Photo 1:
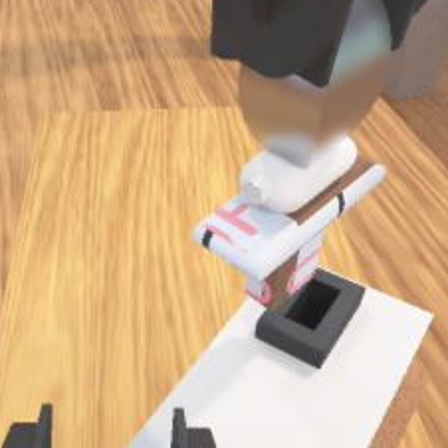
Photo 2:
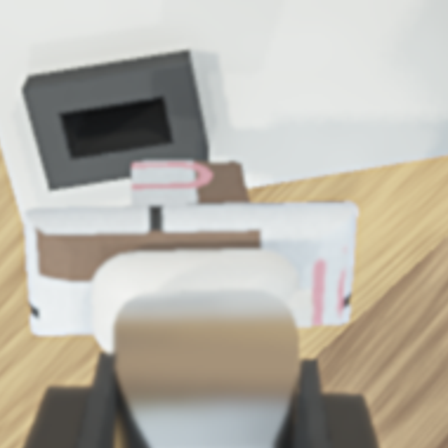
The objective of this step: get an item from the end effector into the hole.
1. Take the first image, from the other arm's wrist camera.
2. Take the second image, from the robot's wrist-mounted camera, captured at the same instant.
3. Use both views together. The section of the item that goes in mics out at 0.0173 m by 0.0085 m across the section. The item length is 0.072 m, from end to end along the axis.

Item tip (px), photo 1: (279, 286)
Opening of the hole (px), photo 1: (313, 302)
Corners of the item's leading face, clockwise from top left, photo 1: (247, 295), (286, 262), (310, 277), (271, 312)
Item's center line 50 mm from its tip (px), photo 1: (307, 111)
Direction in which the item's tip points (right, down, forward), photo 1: [0.04, 0.65, 0.76]
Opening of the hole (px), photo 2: (117, 129)
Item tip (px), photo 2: (186, 183)
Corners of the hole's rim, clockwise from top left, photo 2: (59, 114), (163, 97), (173, 144), (71, 160)
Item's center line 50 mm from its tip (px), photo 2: (201, 361)
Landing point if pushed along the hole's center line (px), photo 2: (188, 152)
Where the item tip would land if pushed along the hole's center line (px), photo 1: (273, 318)
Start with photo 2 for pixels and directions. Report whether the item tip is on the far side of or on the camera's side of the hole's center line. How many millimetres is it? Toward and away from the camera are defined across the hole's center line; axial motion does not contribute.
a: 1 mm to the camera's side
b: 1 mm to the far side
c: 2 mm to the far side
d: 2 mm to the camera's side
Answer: c
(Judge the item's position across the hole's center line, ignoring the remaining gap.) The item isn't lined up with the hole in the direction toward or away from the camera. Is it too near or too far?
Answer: Too far
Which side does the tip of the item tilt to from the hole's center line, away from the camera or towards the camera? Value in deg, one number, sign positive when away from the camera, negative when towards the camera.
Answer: +1.3
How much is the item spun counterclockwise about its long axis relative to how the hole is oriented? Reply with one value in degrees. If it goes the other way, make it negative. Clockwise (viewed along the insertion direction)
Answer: -10.9
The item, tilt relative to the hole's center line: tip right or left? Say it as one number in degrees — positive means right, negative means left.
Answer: -3.4
